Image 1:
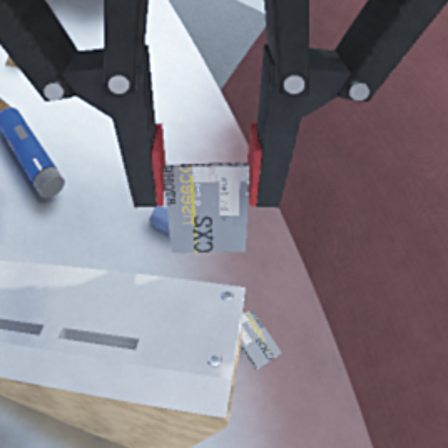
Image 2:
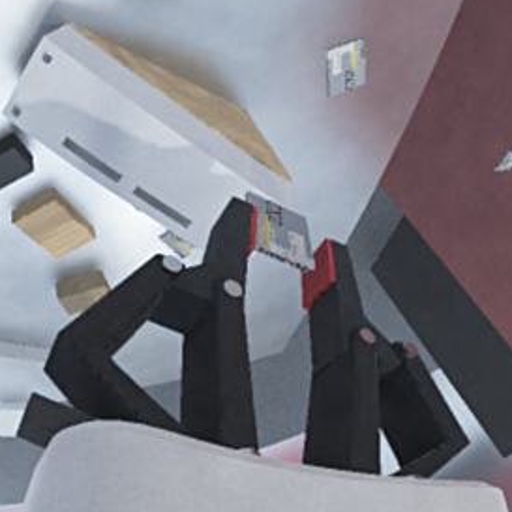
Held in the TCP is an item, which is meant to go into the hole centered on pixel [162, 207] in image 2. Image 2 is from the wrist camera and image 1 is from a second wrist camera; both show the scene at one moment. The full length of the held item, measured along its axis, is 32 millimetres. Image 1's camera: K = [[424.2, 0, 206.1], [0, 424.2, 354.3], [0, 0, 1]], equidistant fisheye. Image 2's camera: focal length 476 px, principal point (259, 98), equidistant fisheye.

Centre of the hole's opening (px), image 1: (97, 338)
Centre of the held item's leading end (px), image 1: (208, 250)
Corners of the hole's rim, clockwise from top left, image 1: (62, 327), (139, 338), (135, 350), (57, 338)
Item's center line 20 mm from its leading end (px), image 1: (207, 199)
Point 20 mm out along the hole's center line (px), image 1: (84, 294)
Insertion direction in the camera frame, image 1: [-0.02, 0.57, 0.82]
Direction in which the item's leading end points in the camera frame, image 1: [0.02, 0.59, 0.81]
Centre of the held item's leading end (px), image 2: (276, 206)
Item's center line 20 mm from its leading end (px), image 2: (278, 236)
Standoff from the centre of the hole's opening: 11.7 mm
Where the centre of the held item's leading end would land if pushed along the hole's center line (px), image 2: (273, 190)
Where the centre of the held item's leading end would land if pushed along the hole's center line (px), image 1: (207, 276)
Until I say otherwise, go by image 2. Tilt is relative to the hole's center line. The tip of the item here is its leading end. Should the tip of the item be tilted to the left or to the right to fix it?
The tip should be tilted to the left.
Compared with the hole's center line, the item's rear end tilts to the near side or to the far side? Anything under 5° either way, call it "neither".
neither
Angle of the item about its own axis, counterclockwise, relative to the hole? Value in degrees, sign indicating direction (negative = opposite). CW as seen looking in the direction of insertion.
+10
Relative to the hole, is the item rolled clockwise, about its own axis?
No
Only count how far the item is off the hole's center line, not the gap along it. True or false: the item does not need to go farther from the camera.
False
